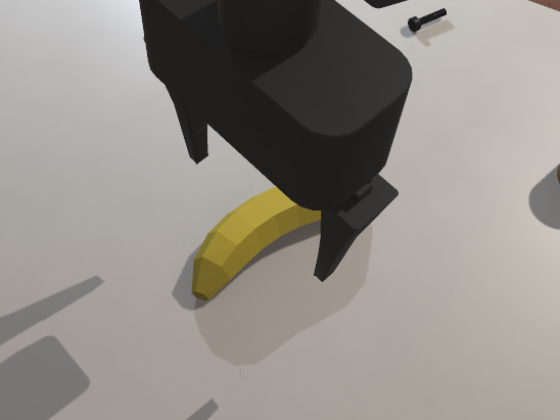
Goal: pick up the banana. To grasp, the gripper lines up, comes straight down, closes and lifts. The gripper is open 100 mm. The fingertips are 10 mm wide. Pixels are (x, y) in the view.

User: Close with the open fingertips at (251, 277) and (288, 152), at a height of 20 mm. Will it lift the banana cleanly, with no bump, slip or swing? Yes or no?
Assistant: No
